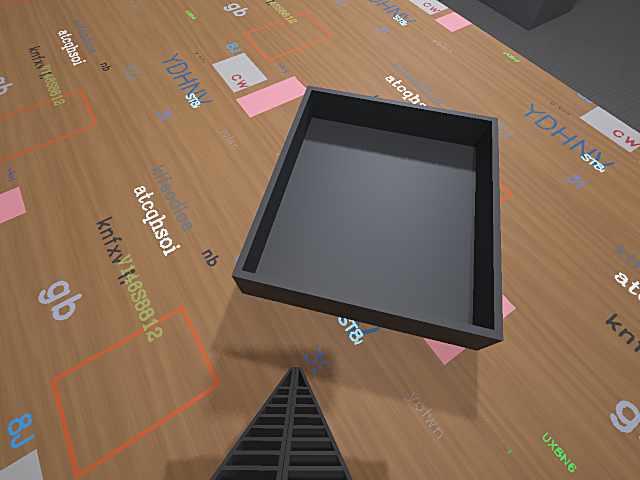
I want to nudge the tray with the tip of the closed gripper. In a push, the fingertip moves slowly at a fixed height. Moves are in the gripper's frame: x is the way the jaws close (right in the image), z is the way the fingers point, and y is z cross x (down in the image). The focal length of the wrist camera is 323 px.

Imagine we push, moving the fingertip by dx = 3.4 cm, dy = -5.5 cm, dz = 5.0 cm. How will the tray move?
It slides along with almost no turn.
